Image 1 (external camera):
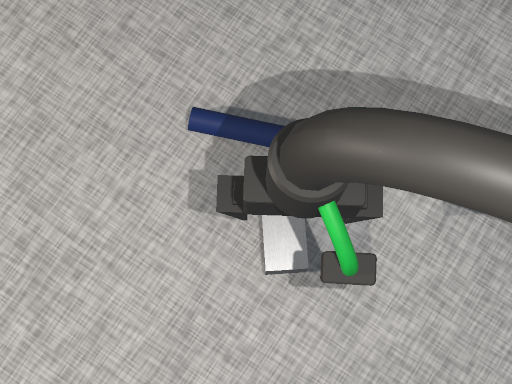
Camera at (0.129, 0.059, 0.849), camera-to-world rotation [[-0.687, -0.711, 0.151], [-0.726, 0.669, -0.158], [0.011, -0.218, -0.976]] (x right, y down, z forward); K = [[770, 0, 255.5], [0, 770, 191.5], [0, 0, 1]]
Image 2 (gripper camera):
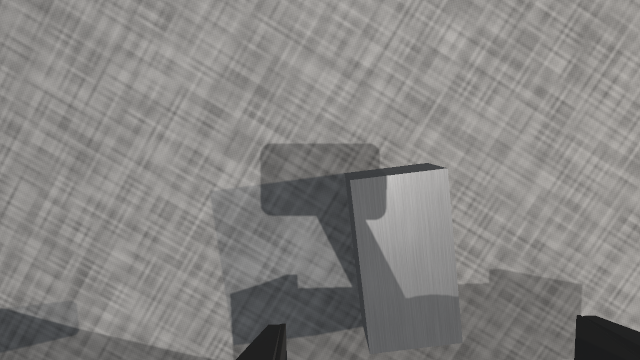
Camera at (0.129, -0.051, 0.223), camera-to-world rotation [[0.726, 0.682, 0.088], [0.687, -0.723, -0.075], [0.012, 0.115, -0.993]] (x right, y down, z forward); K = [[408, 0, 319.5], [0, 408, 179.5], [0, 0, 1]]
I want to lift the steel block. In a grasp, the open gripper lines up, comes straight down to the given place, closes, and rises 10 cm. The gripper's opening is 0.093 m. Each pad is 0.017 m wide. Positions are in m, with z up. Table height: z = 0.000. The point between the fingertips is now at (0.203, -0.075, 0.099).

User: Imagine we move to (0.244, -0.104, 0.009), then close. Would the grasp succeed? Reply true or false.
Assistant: false

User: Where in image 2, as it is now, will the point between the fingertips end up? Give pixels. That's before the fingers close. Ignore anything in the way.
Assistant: (400, 346)

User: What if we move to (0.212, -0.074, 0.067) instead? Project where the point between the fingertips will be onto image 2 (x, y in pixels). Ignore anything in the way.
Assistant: (427, 317)

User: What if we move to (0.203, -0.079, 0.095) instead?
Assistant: (419, 347)
